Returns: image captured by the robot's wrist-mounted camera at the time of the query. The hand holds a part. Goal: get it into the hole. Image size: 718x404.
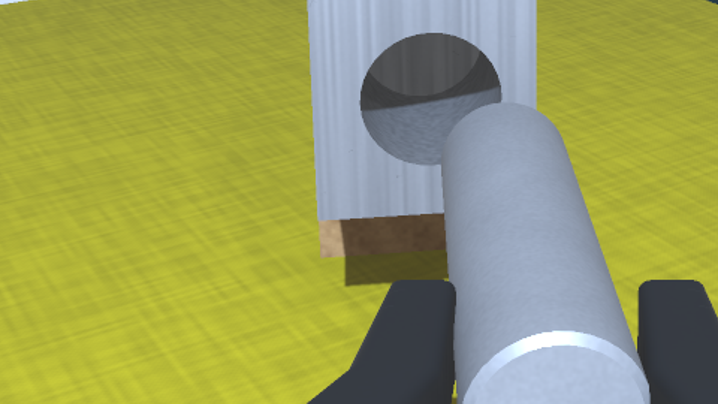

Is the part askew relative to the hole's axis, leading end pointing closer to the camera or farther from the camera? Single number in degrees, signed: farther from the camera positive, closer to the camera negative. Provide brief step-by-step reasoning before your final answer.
Leading end at [503, 160]
50 mm back along its center line: [532, 298]
If it were straight, that would be at [549, 320]
The difference has a component of 24.5 px closer to the camera
At about 7.04 px/mm, that's 24.5 / 7.04 = 3.5 mm
Its tail end leans asin(3.5 / 50) = 4° that way, so its leading end points farther from the camera
=> 4

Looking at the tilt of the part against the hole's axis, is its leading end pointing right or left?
right

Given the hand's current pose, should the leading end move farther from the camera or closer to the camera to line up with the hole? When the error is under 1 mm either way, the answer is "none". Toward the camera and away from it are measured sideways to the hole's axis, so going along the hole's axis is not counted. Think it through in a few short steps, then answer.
Leading end at [503, 160], hole at [431, 100]
Gap along the axis ≈ 10.3 mm
Pushed straight in, it lands at [496, 136]
Its miss has a component of 50.6 px farther from the camera
Scale that way ≈ 5.51 px/mm
Offset = 50.6 / 5.51 = 9.2 mm
=> closer
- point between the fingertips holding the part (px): [547, 328]
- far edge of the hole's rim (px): [446, 163]
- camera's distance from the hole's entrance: 21.9 cm
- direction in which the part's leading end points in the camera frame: [-0.12, -0.21, 0.97]
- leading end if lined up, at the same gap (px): [435, 123]
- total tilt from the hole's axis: 4 deg
